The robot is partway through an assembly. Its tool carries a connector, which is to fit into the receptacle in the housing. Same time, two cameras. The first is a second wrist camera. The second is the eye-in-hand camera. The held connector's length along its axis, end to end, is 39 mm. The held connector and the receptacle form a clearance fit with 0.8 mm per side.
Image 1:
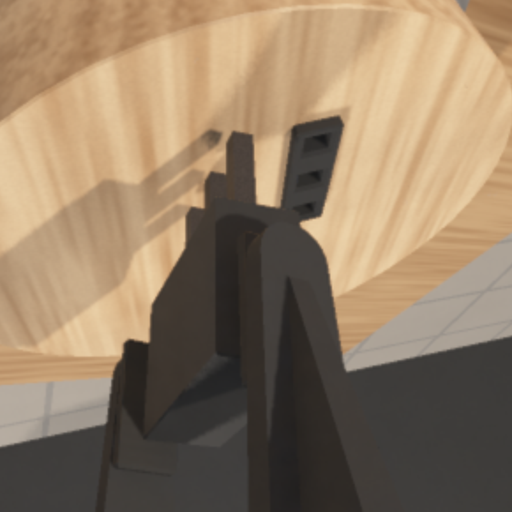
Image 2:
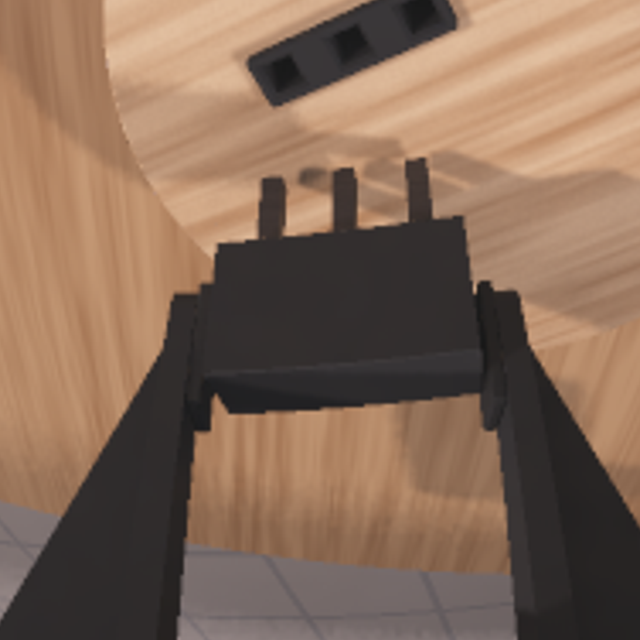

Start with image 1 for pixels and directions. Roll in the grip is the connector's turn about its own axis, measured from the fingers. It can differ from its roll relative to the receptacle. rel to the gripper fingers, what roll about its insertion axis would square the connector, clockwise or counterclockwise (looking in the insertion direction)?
clockwise
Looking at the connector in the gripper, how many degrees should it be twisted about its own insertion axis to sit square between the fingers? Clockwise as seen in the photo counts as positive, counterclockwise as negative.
10°
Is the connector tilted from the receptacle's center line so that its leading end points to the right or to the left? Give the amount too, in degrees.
14 deg right
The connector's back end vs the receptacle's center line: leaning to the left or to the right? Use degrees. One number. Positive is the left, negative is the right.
14
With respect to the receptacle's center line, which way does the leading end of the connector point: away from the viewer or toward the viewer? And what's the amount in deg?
6 deg away
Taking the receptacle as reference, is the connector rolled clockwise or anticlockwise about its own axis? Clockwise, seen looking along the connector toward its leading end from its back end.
clockwise
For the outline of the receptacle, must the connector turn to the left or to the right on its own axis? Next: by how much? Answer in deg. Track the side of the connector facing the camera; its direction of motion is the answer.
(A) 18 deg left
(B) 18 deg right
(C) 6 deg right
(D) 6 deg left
A
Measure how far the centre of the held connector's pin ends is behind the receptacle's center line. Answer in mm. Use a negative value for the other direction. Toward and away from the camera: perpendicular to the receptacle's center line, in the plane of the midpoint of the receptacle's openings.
-15.7
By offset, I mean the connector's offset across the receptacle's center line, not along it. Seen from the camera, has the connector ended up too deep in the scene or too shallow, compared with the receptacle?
Too shallow
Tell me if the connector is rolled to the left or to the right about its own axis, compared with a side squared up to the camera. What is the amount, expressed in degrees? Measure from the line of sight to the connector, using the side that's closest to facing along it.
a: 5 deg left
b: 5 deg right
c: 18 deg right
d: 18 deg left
c
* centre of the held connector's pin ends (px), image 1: (216, 178)
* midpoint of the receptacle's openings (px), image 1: (311, 180)
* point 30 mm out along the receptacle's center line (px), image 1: (373, 324)
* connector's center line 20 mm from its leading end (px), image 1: (217, 281)
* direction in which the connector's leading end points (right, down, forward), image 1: [0.01, -0.74, 0.67]
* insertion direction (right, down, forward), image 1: [-0.26, -0.74, 0.62]
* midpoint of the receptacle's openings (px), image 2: (349, 46)
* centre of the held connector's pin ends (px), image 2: (344, 175)
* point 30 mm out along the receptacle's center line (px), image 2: (329, 148)
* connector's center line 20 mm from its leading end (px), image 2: (345, 274)
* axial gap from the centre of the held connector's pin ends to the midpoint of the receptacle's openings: 1.4 mm
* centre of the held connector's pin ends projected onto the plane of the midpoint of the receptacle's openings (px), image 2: (345, 170)
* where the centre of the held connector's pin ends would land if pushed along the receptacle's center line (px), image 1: (214, 171)
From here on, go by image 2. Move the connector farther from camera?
No
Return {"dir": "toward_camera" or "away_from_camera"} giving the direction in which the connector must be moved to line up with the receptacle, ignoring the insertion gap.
{"dir": "toward_camera"}
